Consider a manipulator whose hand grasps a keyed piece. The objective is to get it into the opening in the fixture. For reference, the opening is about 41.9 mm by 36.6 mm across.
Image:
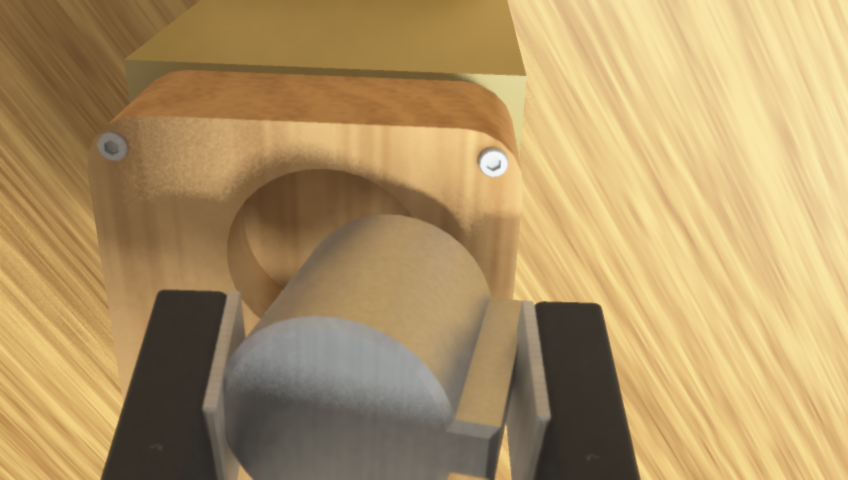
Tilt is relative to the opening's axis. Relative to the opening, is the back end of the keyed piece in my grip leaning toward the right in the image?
No
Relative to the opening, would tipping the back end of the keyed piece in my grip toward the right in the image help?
Yes
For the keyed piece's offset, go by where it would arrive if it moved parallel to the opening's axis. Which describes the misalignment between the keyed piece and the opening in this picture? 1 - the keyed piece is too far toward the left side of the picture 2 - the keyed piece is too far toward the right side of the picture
2
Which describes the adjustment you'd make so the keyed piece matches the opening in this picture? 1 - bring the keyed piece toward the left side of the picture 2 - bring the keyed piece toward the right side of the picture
1
